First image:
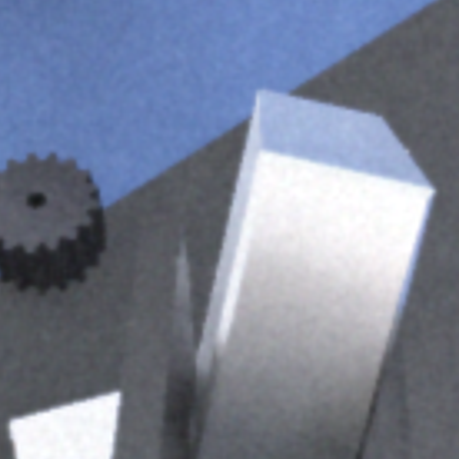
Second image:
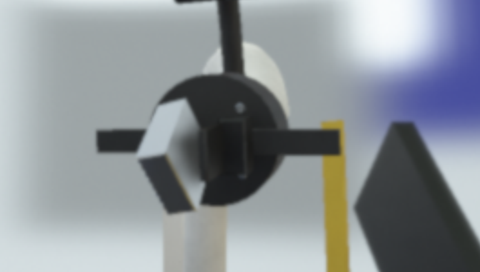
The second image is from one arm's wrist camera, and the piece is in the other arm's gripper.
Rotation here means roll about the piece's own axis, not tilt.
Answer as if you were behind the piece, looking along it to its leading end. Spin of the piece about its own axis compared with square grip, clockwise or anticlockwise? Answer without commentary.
clockwise
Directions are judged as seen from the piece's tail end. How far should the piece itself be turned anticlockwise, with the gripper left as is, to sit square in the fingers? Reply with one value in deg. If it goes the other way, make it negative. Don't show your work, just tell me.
13
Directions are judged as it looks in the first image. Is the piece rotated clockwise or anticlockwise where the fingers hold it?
clockwise
